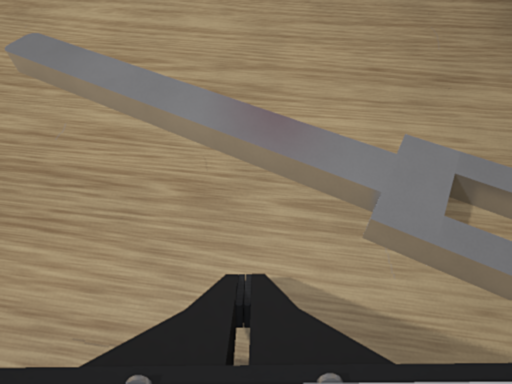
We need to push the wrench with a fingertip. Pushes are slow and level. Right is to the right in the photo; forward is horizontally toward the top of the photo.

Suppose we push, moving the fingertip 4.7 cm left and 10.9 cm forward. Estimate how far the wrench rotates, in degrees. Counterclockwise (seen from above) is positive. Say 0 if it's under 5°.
-10

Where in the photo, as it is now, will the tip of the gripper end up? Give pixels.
[162, 93]

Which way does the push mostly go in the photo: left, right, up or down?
up
